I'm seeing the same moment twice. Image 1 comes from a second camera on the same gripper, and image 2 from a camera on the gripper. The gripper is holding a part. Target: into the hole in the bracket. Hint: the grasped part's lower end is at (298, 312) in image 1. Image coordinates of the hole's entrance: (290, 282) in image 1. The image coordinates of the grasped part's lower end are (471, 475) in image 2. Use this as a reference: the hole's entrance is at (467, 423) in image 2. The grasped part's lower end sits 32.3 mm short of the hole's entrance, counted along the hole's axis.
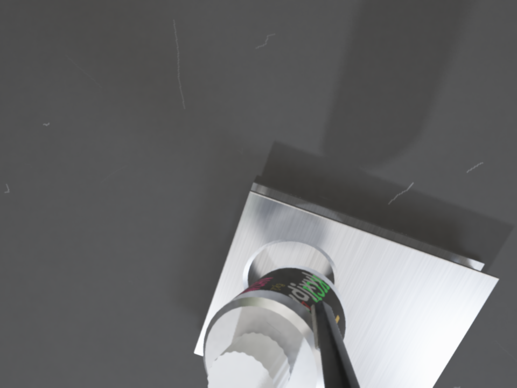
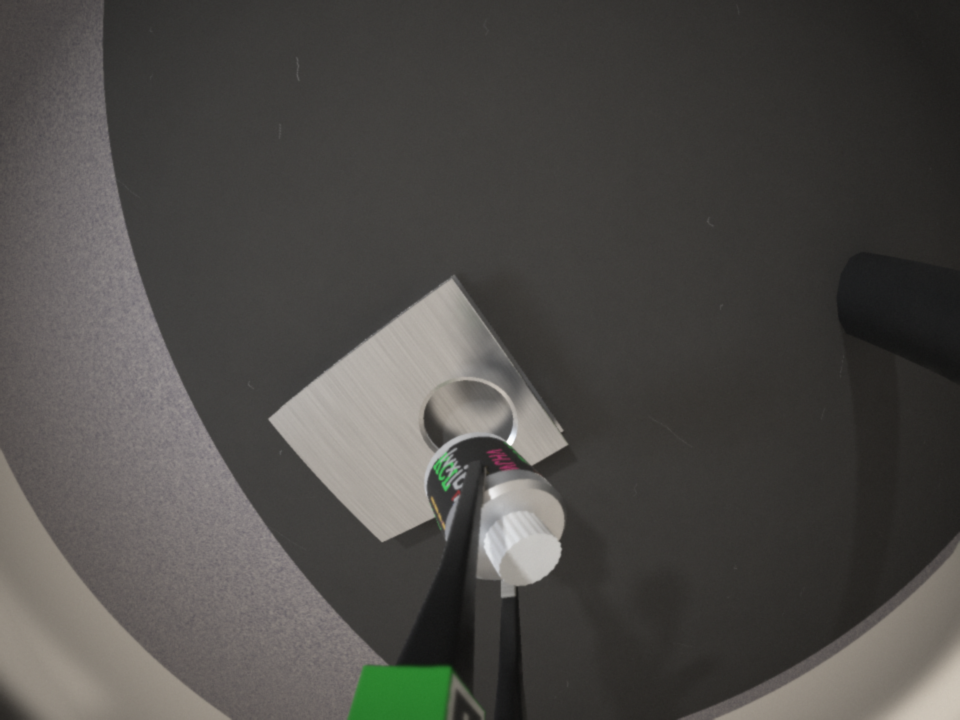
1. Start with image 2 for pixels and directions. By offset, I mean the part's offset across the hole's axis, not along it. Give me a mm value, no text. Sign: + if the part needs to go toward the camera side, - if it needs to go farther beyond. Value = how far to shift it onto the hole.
6.2
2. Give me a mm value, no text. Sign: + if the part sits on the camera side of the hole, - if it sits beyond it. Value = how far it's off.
-6.2
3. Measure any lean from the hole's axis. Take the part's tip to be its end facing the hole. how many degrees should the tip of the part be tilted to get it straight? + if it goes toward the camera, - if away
+8°
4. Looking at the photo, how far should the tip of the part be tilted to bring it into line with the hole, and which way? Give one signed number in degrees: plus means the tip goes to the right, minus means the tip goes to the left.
19°
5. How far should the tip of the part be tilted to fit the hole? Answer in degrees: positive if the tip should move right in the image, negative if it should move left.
+19°
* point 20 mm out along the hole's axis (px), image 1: (289, 307)
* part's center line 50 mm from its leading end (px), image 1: (247, 379)
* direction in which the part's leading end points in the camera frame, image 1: [0.36, -0.06, 0.93]
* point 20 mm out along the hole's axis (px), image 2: (465, 445)
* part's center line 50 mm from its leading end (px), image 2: (524, 552)
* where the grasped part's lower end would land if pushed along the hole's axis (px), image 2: (474, 436)
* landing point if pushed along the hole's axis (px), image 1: (298, 271)
